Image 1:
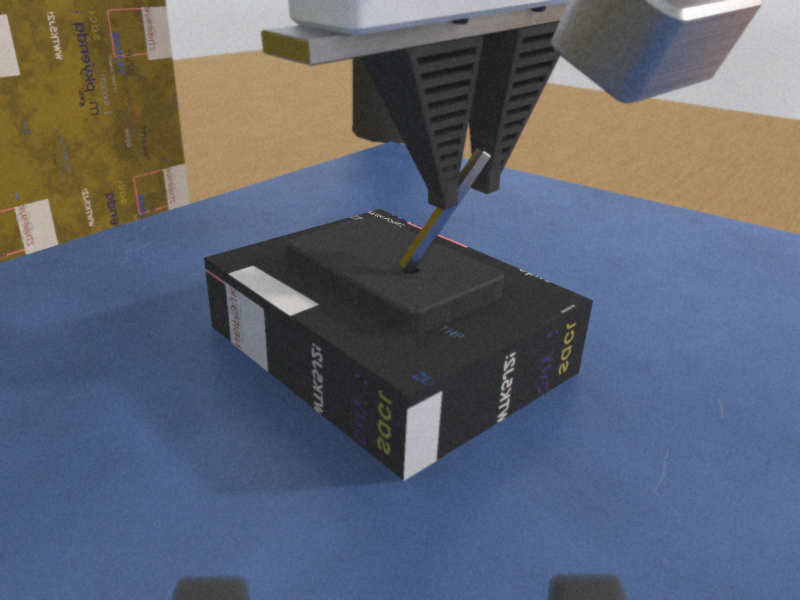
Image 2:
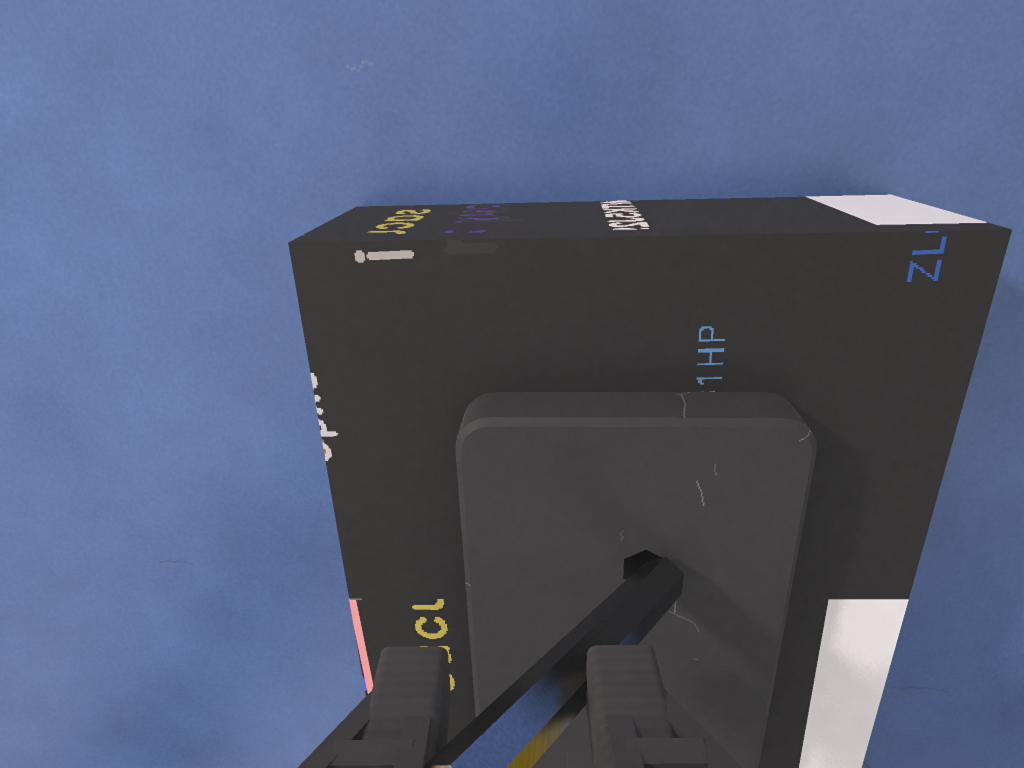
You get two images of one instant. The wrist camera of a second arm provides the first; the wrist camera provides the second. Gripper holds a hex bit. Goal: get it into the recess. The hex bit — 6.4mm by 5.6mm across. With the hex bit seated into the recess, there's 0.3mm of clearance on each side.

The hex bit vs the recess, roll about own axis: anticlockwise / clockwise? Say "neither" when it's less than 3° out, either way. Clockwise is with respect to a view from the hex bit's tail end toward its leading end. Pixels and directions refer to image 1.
neither
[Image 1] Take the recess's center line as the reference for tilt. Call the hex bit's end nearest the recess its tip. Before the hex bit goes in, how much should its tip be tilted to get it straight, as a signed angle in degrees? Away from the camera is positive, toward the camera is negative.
+12°
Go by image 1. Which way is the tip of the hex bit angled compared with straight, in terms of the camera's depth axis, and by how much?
Toward the camera, 12°
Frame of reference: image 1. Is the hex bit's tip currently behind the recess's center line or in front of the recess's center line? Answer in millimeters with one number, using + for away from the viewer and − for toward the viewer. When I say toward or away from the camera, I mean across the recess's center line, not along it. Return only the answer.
-1.9
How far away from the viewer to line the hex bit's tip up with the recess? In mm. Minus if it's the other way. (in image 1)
+1.9
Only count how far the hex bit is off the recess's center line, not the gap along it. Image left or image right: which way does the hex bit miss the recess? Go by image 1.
Image left
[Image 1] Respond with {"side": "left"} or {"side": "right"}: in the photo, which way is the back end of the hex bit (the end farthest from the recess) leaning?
{"side": "right"}
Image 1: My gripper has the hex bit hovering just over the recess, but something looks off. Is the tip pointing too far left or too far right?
Too far left.
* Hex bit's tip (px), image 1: (405, 268)
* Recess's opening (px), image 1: (410, 270)
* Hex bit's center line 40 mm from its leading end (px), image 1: (469, 173)
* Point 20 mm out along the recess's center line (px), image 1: (412, 218)
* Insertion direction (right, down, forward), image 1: [-0.03, 0.88, 0.47]
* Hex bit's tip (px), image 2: (665, 576)
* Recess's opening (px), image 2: (644, 569)
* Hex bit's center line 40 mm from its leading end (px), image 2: (506, 739)
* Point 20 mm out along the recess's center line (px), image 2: (665, 682)
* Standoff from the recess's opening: 1.7 mm
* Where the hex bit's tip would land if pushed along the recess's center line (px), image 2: (663, 568)
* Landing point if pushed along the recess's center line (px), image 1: (405, 272)
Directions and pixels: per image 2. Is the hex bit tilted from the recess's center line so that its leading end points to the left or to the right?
Right
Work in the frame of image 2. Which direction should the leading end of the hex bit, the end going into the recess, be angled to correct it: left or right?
left
